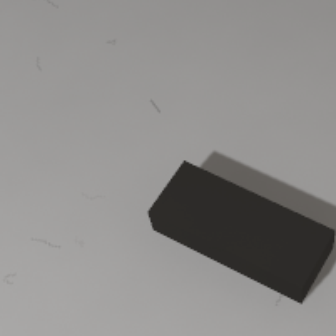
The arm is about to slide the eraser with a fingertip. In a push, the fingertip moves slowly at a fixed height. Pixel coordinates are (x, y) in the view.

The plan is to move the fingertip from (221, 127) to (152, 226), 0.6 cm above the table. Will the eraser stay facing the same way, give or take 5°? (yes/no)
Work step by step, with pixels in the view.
In the view, it goes mostly down.
The center of mass is at (241, 230).
The push's line passes left of the center of mass.
Pushing down, left of the center of mass, turns it counterclockwise.
Answer: no
